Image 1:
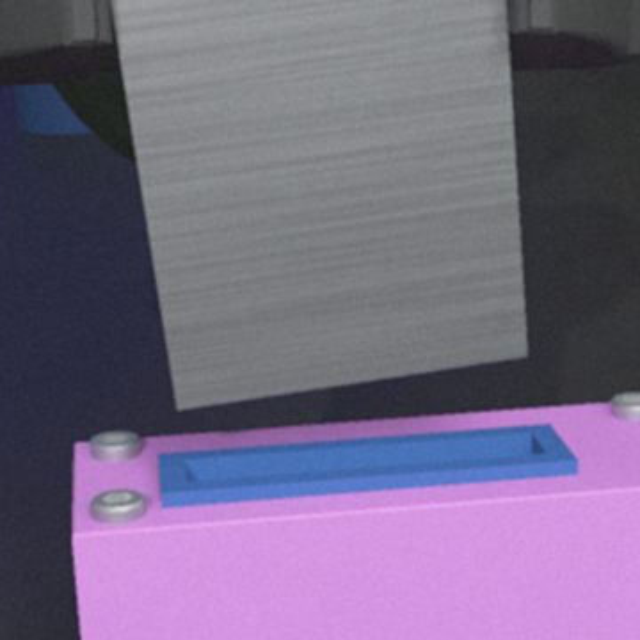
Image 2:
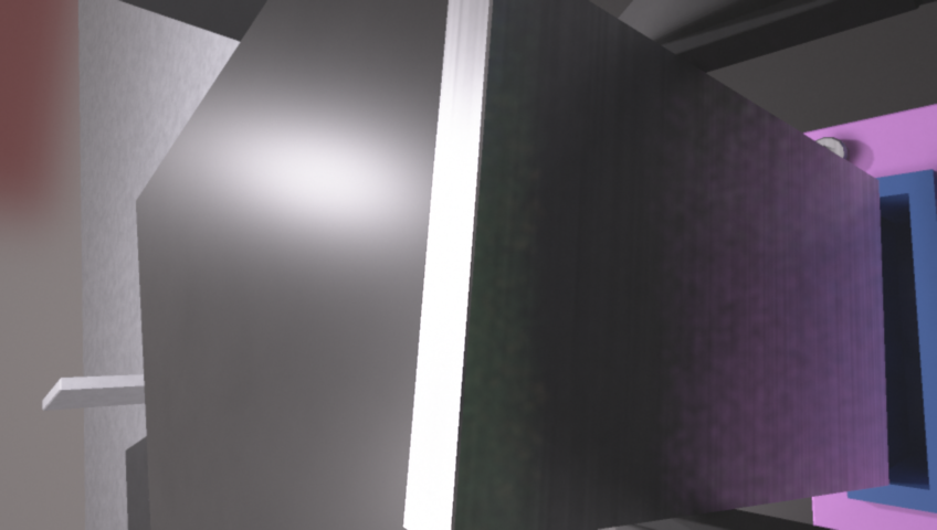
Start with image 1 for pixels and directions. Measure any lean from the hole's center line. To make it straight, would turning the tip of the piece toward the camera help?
Yes
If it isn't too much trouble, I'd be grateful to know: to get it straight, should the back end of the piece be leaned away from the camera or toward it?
Away
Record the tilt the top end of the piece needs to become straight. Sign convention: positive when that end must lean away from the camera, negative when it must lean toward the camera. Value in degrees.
7°
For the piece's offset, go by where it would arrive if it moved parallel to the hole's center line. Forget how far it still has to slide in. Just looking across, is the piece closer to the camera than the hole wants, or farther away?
closer
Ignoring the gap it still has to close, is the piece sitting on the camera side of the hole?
Yes
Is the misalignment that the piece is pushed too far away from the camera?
No
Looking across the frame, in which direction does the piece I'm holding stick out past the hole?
To the left.
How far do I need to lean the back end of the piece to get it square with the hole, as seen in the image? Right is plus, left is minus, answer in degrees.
4°
